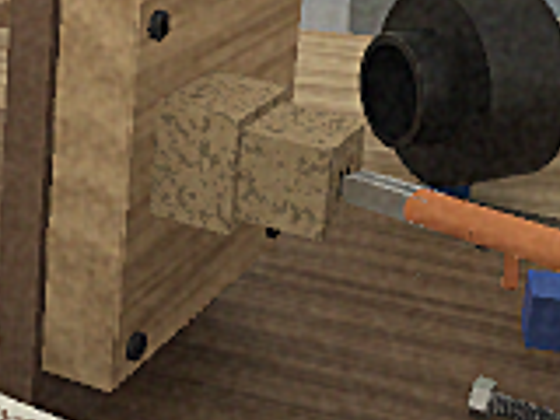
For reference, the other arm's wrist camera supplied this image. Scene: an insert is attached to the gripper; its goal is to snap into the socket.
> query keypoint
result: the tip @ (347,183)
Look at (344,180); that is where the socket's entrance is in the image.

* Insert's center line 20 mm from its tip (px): (455,217)
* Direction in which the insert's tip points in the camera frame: [-0.78, -0.13, 0.62]
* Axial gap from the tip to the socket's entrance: 1.6 mm
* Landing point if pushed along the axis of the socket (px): (337,180)
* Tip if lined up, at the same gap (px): (353,182)

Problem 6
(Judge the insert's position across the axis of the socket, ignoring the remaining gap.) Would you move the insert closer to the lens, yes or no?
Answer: No

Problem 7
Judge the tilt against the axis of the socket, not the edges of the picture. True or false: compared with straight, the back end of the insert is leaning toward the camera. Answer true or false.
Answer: true

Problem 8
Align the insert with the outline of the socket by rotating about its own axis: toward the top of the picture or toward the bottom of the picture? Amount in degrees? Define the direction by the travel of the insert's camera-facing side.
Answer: Hard to tell from this view: probably between 51 deg up and 8 deg down. I'd look again from closer, or from another side.

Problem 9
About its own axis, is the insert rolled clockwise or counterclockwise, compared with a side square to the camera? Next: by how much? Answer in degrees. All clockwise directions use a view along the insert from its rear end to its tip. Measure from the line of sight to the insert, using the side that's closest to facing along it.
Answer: Can't tell exactly from this view: probably between 4 deg counterclockwise and 63 deg counterclockwise. A closer look or another angle would help.
